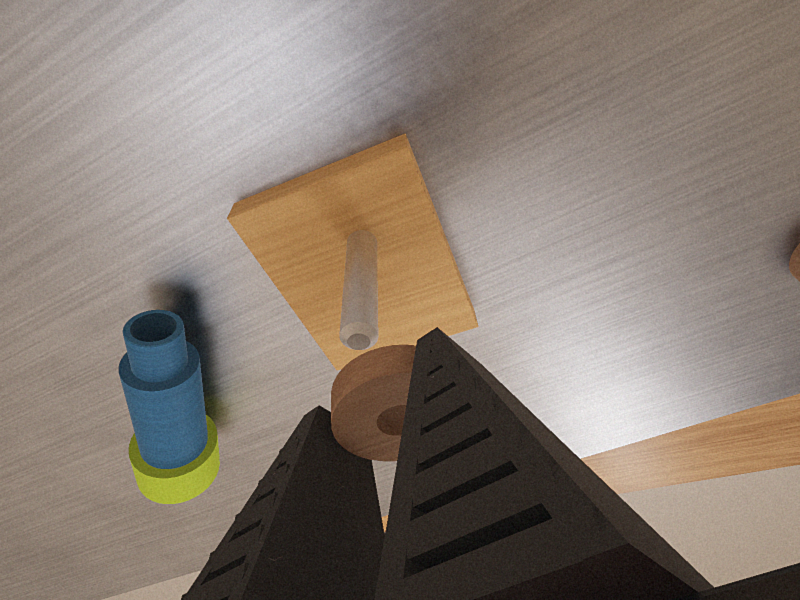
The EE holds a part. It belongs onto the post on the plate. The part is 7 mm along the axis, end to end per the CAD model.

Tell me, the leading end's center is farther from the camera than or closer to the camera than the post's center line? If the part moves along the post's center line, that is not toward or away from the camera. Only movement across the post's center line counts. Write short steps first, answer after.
Leading end at (395, 390), post at (358, 341)
Gap along the axis ≈ 9.5 mm
Pushed straight on, it lands at (394, 354)
Its miss has a component of 12.8 px farther from the camera
Scale that way ≈ 3.53 px/mm
Offset = 12.8 / 3.53 = 3.6 mm
Final answer: farther

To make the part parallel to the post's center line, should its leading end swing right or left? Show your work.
Leading end at (395, 390)
10 mm back along its center line: (402, 435)
If it were straight, that would be at (397, 436)
The difference has a component of 4.3 px right
At about 5.82 px/mm, that's 4.3 / 5.82 = 0.7 mm
Its tail end leans asin(0.7 / 10) = 4° that way, so its leading end points left
Final answer: right

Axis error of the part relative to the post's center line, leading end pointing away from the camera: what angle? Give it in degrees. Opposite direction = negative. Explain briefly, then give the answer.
If it were straight, the part would be seen about 50° from end-on
It's seen about 49° from end-on
Its tail end leans 50 - 49 = 1° closer to the camera, so its leading end points farther from the camera
Final answer: 1
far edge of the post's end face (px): (359, 350)
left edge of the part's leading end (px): (331, 395)
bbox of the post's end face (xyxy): [347, 333, 370, 350]
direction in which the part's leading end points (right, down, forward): [-0.12, -0.60, 0.79]
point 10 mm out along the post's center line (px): (357, 380)
